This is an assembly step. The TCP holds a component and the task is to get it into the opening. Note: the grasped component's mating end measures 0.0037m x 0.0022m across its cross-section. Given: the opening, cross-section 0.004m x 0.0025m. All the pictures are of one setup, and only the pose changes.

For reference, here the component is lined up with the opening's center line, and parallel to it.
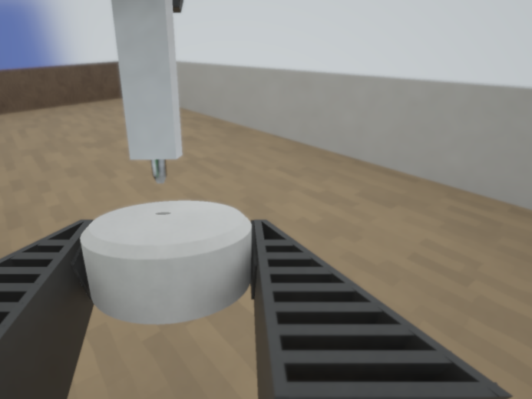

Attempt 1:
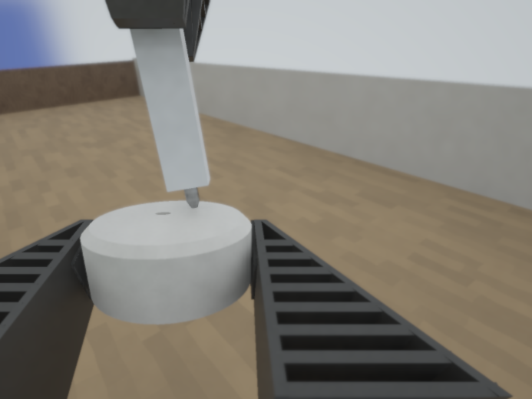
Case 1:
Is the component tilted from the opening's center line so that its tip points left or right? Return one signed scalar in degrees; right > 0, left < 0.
8

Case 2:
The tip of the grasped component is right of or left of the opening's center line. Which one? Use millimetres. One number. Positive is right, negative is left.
8.2

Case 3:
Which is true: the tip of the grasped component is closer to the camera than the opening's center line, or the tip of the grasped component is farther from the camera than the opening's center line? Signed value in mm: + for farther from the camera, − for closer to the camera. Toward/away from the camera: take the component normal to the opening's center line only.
3.0

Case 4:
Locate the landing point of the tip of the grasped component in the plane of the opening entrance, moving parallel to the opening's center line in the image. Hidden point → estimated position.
x=194, y=208

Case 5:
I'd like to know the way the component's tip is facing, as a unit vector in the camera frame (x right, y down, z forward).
[0.15, 0.93, 0.33]

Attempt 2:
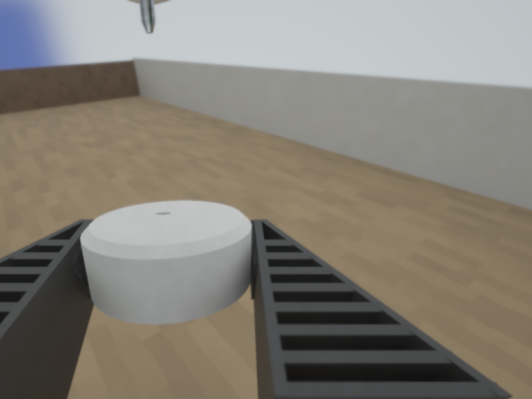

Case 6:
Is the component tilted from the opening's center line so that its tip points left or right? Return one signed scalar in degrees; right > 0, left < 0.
1

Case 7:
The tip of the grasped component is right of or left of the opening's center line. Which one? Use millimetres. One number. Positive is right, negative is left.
0.6

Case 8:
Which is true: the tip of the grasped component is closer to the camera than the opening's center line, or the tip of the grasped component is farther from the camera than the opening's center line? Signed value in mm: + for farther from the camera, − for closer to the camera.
-1.2

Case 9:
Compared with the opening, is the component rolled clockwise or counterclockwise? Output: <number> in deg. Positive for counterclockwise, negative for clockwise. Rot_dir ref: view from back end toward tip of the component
-37

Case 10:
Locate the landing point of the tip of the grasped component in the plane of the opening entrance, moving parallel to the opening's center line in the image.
x=165, y=214

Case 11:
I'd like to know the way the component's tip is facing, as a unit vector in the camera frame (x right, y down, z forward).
[0.02, 0.92, 0.40]

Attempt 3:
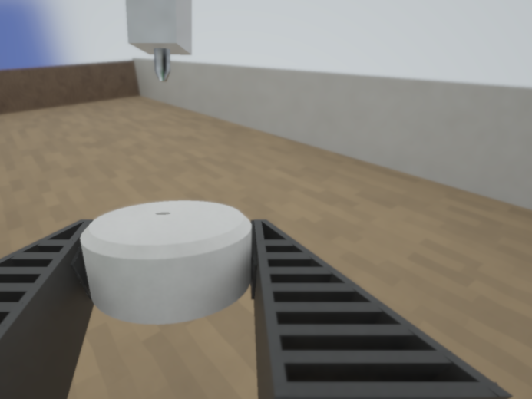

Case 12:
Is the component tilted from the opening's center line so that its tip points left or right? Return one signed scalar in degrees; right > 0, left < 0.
-3

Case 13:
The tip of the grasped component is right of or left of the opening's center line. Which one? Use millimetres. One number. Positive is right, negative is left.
2.5

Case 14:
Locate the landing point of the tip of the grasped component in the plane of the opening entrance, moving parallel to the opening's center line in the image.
x=173, y=213

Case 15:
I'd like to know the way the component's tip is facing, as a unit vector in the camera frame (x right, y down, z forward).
[-0.04, 0.95, 0.32]

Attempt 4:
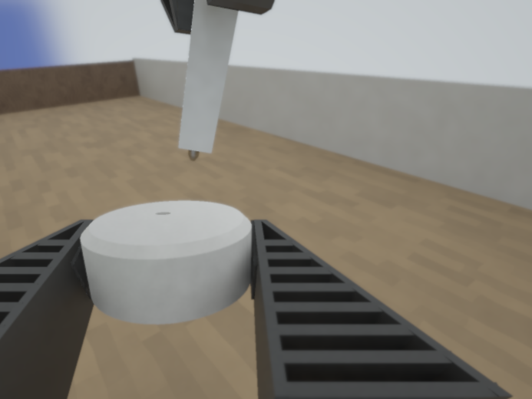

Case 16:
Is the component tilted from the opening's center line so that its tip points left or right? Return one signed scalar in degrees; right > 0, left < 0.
-9

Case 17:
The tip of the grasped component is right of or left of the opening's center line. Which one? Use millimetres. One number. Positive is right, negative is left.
9.5

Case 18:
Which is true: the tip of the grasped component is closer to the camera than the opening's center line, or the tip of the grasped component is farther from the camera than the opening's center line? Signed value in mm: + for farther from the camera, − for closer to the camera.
28.0

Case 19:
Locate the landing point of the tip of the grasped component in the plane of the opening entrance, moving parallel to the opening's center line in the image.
x=194, y=190

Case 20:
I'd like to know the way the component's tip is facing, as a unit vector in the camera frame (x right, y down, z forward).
[-0.22, 0.73, 0.65]

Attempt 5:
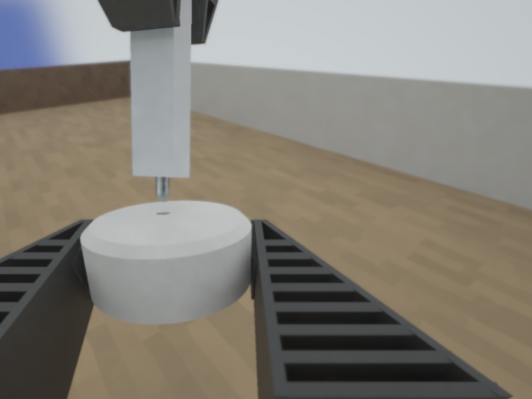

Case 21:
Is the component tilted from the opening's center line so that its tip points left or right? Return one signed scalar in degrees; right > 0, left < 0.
-5

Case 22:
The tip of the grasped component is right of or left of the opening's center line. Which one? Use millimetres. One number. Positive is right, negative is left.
0.1

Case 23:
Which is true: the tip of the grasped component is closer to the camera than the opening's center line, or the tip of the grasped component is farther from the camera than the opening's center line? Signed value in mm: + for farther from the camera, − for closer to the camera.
0.0

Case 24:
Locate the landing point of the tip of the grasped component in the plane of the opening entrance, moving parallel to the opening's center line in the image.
x=163, y=213

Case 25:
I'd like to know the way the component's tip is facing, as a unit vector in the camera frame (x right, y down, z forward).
[-0.04, 0.98, 0.17]

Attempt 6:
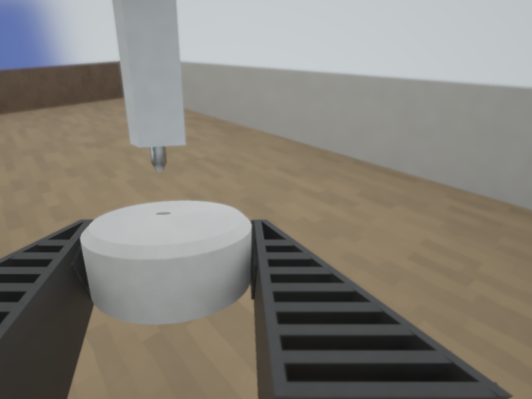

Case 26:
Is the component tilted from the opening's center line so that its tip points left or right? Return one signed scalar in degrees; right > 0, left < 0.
0

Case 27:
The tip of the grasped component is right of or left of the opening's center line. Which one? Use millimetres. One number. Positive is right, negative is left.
0.2

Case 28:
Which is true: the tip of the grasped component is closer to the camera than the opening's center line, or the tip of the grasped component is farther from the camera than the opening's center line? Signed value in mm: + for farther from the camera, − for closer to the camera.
-1.0

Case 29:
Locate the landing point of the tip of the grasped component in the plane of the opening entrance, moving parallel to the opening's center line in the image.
x=163, y=214

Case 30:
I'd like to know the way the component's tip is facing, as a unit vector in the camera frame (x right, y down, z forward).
[0.01, 0.93, 0.37]
